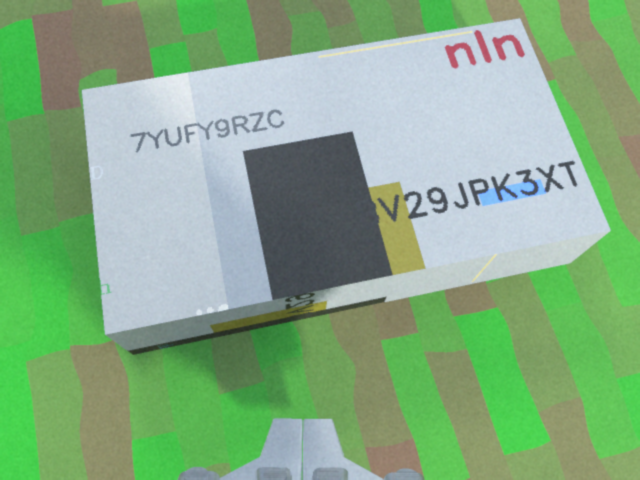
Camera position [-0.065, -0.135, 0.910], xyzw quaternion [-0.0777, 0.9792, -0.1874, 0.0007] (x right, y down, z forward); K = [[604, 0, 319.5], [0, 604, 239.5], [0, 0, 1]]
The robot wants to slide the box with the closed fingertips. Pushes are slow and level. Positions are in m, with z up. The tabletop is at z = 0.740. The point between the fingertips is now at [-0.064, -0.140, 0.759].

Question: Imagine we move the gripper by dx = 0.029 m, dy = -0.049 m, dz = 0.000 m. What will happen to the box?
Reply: It slides, and turns clockwise by about 20° (seen from above).
